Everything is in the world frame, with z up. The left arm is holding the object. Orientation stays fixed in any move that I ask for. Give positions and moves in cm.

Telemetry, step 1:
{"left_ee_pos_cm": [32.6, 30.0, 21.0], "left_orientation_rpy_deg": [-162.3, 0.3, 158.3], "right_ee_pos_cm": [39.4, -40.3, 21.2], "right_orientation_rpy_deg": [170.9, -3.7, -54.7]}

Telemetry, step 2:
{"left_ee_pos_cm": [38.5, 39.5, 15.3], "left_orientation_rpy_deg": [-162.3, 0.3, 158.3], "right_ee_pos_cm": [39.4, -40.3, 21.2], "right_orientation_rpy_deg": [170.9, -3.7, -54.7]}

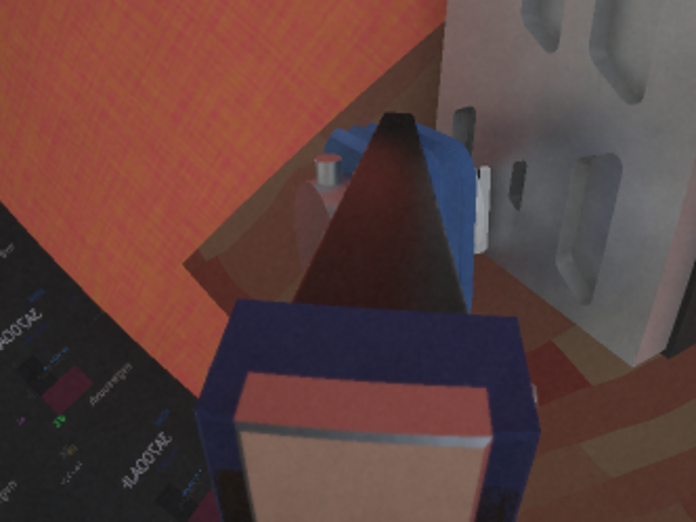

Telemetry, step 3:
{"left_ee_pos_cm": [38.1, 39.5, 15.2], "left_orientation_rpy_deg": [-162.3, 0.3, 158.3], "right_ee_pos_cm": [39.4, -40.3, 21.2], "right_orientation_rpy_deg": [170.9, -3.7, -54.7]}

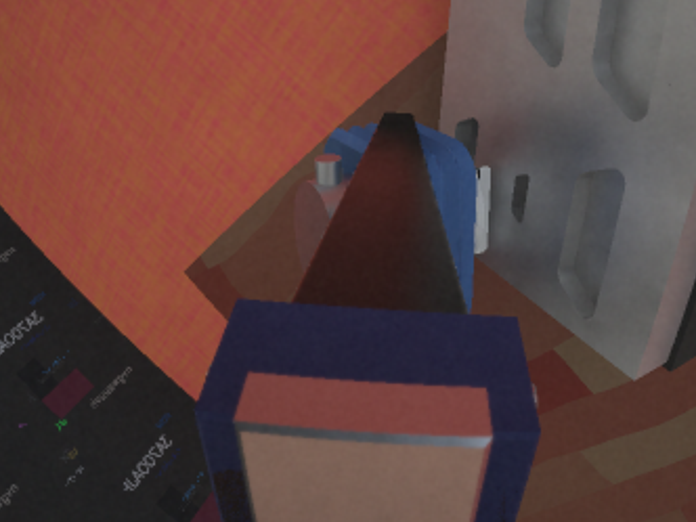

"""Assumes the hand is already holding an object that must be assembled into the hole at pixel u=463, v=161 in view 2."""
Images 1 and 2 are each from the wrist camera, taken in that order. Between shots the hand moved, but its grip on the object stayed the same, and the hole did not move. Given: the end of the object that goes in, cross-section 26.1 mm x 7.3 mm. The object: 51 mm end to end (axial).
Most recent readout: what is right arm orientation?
[170.9, -3.7, -54.7]
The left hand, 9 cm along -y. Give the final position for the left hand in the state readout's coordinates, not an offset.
[38.1, 30.5, 15.2]
